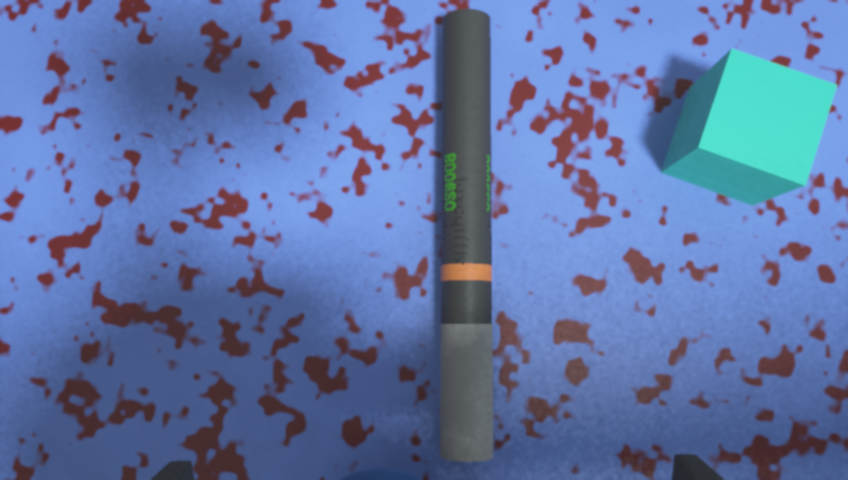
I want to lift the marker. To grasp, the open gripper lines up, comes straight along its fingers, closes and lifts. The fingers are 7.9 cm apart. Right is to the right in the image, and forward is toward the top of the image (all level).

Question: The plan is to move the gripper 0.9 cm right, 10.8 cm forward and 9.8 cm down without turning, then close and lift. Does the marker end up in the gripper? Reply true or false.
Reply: true
